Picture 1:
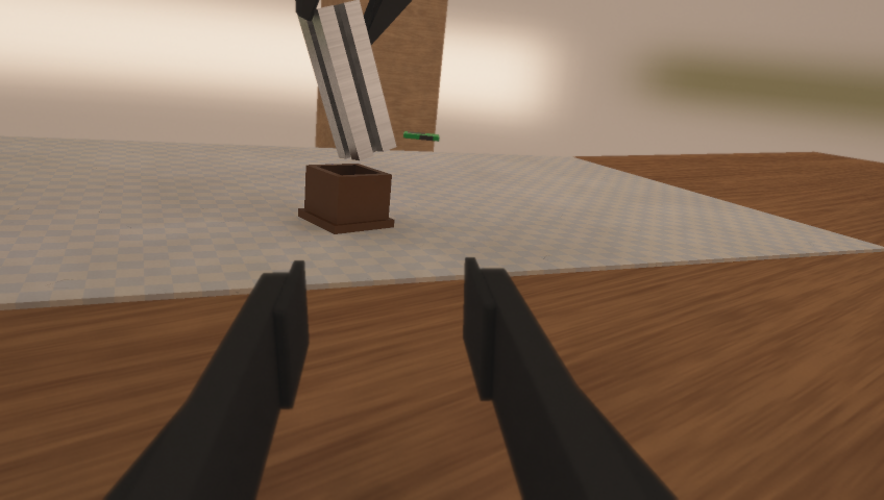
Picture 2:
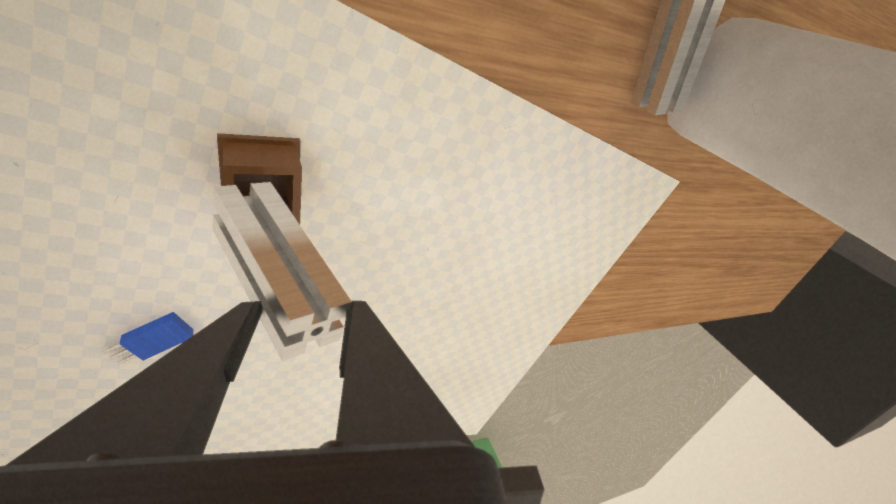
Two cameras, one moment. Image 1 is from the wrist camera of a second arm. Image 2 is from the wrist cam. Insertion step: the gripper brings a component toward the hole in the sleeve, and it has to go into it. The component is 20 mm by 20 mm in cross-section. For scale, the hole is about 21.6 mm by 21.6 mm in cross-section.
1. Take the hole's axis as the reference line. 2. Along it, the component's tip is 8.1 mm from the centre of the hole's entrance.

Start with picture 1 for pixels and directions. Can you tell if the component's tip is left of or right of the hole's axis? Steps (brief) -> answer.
Leading end at [367, 152], hole at [348, 169]
Gap along the axis ≈ 8.1 mm
Pushed straight in, it lands at [366, 169]
Its miss has a component of 17.4 px right
Scale that way ≈ 2.19 px/mm
Offset = 17.4 / 2.19 = 7.9 mm
Final answer: right
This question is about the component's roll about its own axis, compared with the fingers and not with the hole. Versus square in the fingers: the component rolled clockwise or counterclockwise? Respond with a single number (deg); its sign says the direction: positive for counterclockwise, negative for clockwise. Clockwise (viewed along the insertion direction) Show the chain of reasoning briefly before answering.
Across its leading end, its midline runs from [349, 159] to [385, 145]
Square in the fingers, that would run from [352, 159] to [381, 145]
So it's rolled about 17° clockwise
Final answer: -17
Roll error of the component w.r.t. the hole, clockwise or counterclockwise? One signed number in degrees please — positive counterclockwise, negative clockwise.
-4
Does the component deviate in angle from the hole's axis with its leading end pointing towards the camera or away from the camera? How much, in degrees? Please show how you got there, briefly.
If it were straight, the component would be seen about 82° from end-on
It's seen about 79° from end-on
Its back end leans 82 - 79 = 3° towards the camera, so its leading end points away from the camera
Final answer: 3 deg away
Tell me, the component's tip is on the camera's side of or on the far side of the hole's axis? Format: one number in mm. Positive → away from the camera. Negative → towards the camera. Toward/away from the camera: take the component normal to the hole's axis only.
3.6
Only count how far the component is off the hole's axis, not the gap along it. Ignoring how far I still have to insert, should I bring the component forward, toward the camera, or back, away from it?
I should bring it forward.
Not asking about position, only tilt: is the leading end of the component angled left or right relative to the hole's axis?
right
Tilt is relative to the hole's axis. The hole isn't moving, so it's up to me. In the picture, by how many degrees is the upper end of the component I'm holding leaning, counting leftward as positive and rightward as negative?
19°
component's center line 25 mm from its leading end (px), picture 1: [352, 98]
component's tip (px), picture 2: [241, 205]
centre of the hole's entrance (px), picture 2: [264, 198]
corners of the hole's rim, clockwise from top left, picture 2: [233, 173], [293, 175], [292, 220], [236, 221]
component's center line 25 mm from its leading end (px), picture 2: [267, 248]
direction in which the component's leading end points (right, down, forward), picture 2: [-0.59, -0.66, 0.47]
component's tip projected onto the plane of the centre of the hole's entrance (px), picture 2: [240, 195]
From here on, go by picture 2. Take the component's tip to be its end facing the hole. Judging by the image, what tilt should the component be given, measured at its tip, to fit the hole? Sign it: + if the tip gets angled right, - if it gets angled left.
17°
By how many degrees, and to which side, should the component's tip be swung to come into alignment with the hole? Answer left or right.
17 degrees, right
